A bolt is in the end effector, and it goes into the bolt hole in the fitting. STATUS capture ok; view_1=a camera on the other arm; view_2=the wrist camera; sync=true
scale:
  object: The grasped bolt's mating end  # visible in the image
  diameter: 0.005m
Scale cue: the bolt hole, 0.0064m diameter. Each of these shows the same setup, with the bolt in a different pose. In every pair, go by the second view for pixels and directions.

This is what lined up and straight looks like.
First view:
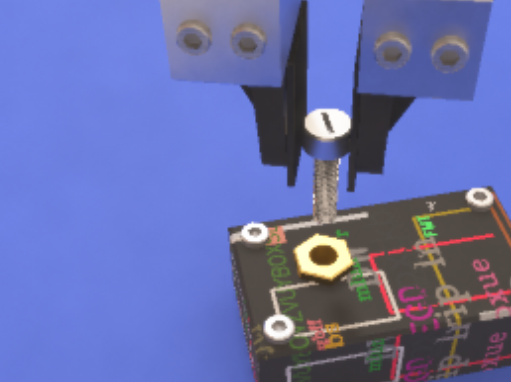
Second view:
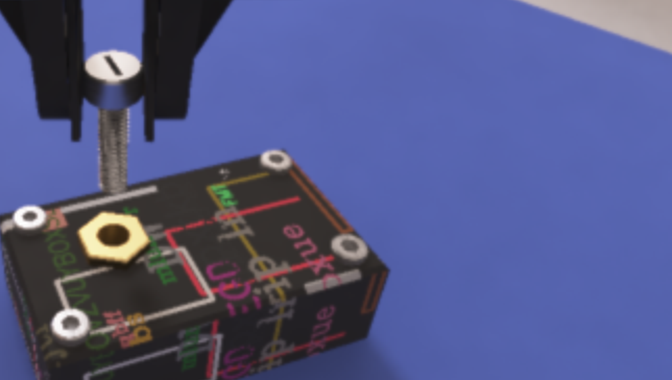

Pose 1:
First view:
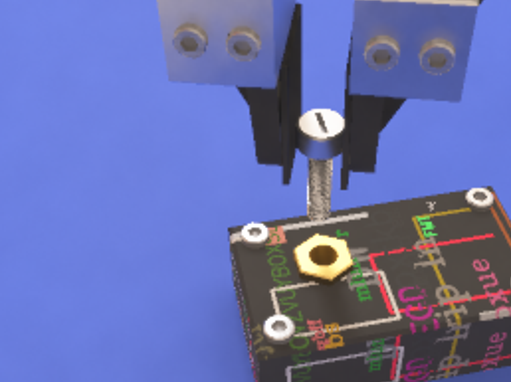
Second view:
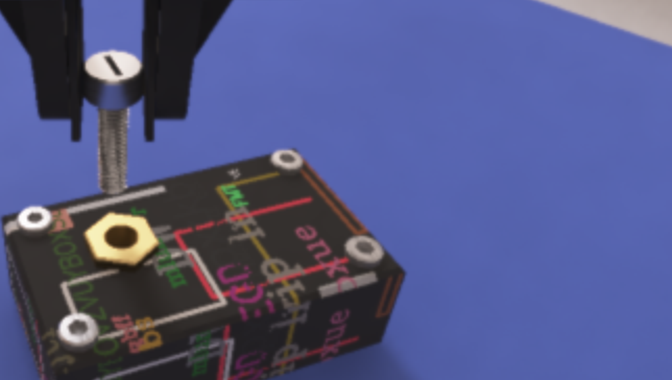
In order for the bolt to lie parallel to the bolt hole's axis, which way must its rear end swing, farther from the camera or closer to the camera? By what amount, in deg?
0°
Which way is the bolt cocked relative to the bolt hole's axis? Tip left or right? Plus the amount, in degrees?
0°
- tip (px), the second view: (112, 185)
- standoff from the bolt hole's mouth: 9.4 mm

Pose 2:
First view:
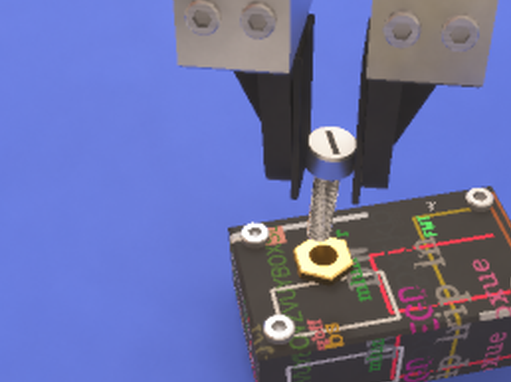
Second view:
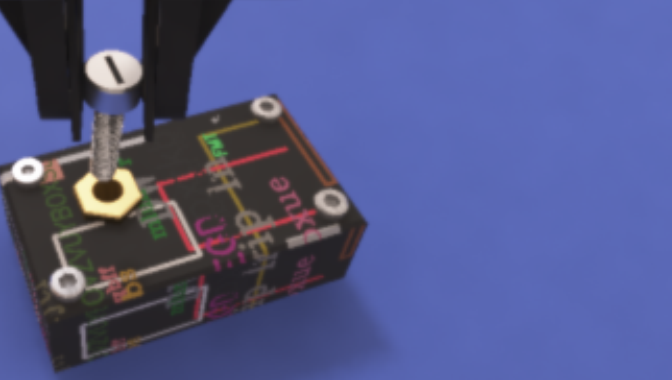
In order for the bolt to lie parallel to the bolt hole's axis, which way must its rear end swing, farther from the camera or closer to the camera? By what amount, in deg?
0°
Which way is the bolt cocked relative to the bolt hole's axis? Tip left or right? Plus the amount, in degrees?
5° left
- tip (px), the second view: (102, 170)
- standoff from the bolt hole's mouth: 11.7 mm

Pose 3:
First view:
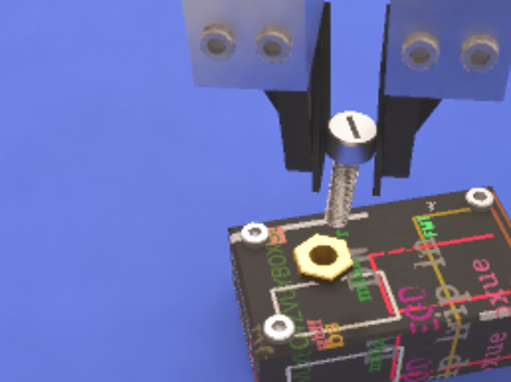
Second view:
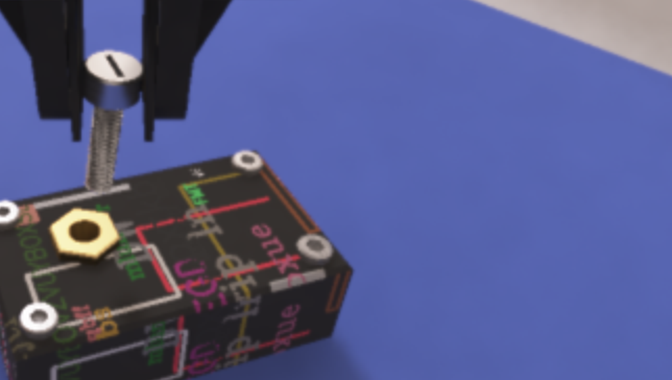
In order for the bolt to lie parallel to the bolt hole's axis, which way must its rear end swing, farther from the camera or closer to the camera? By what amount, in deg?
1° farther
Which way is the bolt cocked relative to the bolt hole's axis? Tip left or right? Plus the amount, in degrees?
5° left
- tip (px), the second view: (98, 184)
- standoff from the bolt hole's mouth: 13.2 mm
